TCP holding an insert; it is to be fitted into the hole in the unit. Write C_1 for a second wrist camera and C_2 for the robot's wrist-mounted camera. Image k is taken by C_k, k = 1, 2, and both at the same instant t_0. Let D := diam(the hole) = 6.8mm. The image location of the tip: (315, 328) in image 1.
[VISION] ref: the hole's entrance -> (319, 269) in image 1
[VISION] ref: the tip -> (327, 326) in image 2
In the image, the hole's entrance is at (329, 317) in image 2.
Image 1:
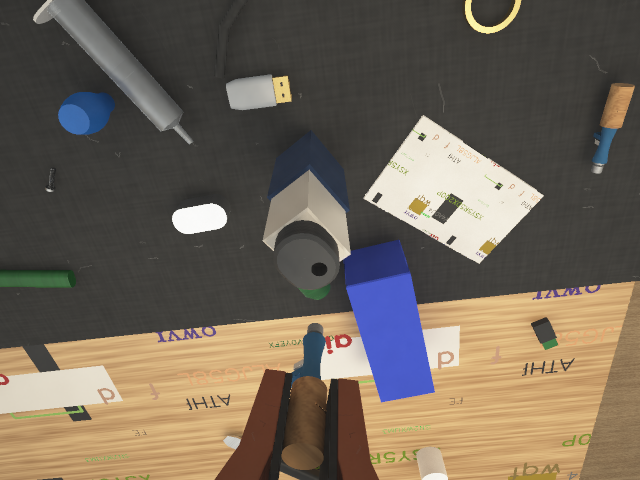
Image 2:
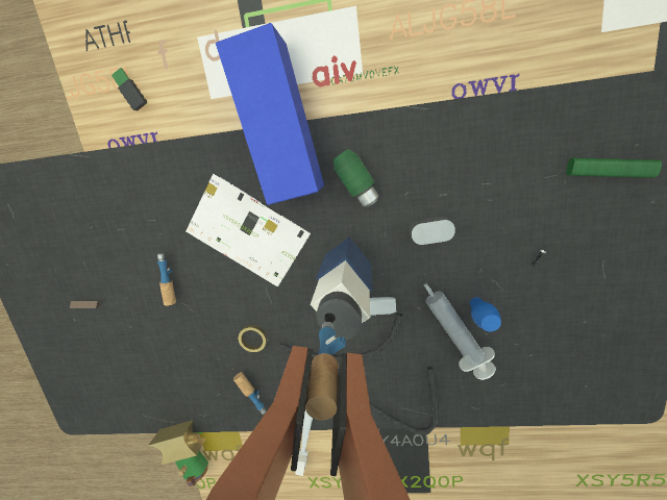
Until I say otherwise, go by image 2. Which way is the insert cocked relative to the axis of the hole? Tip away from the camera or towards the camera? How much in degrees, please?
Towards, 2 degrees
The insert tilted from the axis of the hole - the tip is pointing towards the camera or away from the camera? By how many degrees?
Towards, 2 degrees
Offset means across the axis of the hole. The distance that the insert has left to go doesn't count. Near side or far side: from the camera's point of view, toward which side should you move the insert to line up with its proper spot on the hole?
Far side
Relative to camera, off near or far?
Near
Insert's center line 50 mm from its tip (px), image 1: (303, 450)
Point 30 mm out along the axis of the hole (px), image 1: (319, 318)
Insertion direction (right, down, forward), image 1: [-0.01, -0.51, 0.86]
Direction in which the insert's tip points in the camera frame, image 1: [0.06, -0.47, 0.88]
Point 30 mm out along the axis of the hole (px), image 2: (323, 347)
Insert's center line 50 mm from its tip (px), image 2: (321, 404)
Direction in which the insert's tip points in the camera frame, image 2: [0.03, -0.33, 0.94]
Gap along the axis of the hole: 25.2 mm
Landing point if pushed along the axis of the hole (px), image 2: (332, 303)
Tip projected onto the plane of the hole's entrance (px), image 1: (315, 287)
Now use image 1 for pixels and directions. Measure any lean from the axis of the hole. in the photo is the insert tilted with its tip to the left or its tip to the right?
right
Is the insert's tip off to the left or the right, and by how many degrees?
The right, 4°
